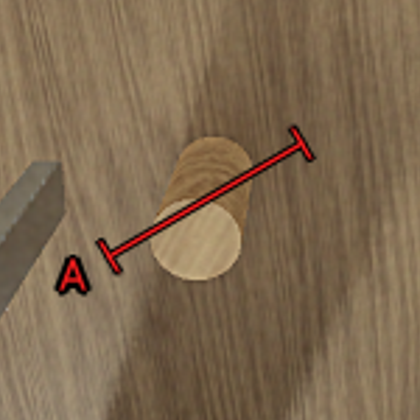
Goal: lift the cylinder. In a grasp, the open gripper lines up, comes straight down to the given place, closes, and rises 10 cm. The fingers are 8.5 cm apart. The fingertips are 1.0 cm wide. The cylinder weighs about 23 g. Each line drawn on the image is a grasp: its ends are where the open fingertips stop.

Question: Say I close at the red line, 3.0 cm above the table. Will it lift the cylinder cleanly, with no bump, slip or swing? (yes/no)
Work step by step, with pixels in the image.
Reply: Open fingertips: [109, 256] and [301, 143]
Way in: clear.
The fingers overlap it by 2.1 cm from their tips.
Width at the pads: 3.0 cm
Once gripped, the pads press on it head-on.
Weight: about 23 g
Center of mass: [206, 203], 0.3 cm horizontally from the middle of where it's gripped
The pads can hold that.
Answer: yes
